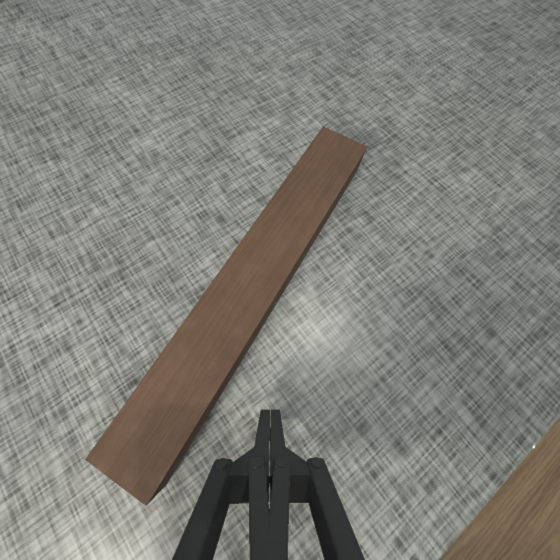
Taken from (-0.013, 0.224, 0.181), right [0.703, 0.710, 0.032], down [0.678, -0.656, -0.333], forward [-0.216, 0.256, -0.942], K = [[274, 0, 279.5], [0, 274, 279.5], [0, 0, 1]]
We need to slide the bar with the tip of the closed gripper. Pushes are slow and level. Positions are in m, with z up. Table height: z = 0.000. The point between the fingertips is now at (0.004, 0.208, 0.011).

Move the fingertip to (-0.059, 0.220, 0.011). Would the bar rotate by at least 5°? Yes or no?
Yes

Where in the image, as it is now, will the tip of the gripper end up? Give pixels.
(213, 324)

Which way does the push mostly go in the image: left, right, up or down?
up

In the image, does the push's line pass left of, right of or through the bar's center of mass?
Left of it

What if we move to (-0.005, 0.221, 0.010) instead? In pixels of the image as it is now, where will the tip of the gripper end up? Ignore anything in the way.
(276, 391)
